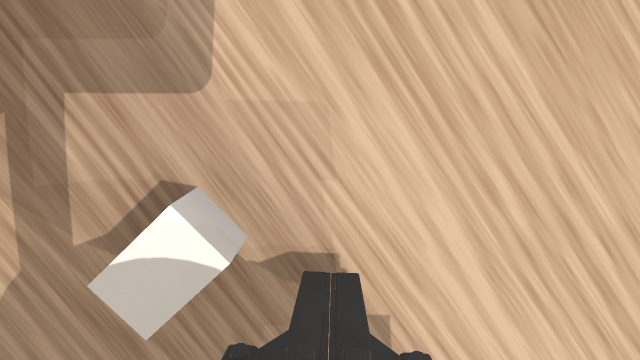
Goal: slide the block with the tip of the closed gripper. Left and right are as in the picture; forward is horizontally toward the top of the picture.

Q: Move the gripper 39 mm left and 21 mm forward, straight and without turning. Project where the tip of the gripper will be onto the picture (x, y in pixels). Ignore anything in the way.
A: (209, 232)

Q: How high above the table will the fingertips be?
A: 13 mm

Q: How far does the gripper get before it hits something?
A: About 19 mm
